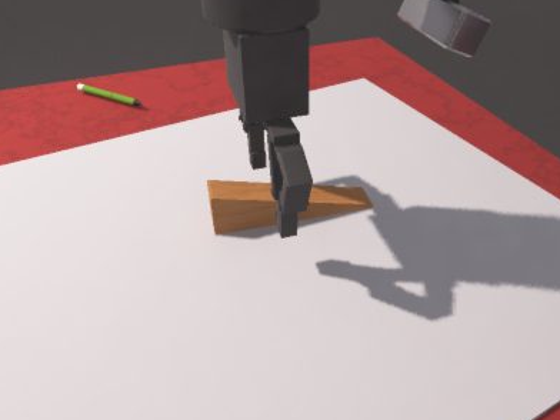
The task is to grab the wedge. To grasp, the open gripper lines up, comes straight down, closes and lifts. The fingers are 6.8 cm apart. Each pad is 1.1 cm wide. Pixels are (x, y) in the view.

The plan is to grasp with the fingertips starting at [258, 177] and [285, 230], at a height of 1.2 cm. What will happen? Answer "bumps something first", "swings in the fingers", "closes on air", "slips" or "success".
success
